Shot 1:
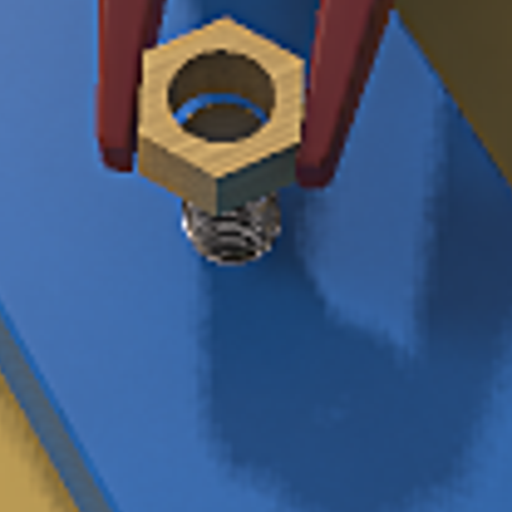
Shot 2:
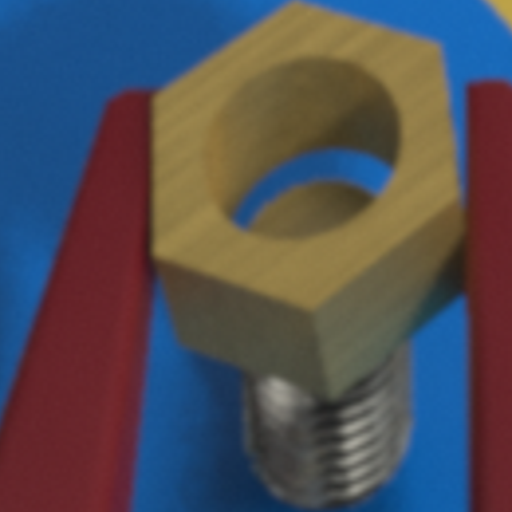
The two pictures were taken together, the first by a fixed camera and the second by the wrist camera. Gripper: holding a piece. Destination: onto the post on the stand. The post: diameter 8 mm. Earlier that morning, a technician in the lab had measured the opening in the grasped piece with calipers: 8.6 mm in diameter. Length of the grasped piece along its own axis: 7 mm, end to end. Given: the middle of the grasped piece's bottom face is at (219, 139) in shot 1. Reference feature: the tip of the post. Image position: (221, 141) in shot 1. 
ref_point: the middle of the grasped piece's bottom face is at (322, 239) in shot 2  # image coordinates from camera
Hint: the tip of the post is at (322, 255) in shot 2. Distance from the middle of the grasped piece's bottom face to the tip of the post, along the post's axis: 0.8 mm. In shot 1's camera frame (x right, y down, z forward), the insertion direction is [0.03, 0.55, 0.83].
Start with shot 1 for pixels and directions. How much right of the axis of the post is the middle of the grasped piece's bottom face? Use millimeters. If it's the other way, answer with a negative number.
-0.1

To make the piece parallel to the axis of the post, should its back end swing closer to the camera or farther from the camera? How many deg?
farther, 2°

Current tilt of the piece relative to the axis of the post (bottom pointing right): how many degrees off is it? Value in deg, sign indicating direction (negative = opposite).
-5

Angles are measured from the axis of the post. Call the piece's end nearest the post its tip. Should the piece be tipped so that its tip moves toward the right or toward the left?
Its tip should move toward the right.
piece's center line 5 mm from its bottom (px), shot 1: (221, 108)
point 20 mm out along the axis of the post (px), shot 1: (201, 8)
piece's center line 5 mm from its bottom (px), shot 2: (307, 170)
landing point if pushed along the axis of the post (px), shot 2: (322, 250)
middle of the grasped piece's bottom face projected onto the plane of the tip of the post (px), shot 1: (220, 144)
